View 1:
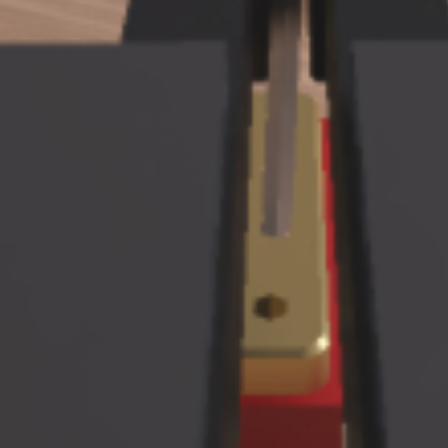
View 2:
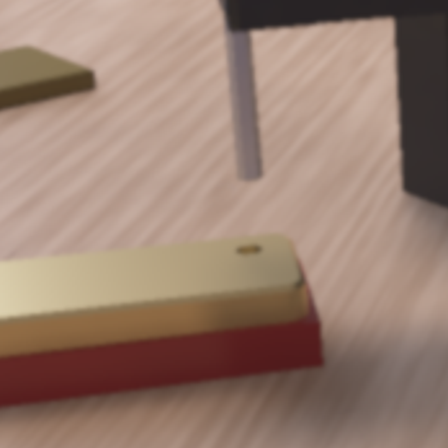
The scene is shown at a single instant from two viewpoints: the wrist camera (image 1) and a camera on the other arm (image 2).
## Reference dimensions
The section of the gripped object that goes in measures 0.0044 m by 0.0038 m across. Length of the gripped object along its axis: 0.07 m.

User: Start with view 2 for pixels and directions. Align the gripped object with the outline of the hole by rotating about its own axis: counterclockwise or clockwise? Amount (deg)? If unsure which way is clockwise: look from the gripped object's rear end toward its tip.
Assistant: Unclear from this view: probably between 23° clockwise and 6° counterclockwise. A closer look or another angle would help.

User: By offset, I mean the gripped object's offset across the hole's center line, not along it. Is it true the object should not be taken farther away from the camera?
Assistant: Yes

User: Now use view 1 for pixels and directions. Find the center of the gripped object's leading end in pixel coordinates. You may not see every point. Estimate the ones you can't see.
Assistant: (276, 229)

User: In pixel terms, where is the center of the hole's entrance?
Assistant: (270, 307)

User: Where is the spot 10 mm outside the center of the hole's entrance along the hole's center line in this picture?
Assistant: (269, 240)

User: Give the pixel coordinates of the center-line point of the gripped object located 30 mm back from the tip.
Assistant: (285, 15)

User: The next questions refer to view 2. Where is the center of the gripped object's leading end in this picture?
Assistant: (250, 178)

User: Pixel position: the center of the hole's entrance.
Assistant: (249, 249)

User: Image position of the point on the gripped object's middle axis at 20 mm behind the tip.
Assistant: (240, 65)

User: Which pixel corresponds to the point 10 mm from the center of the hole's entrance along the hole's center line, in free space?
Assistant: (244, 195)

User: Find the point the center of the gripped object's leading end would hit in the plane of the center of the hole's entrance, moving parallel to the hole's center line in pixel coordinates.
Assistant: (256, 247)

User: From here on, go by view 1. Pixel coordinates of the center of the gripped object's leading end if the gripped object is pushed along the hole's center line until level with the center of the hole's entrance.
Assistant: (277, 314)
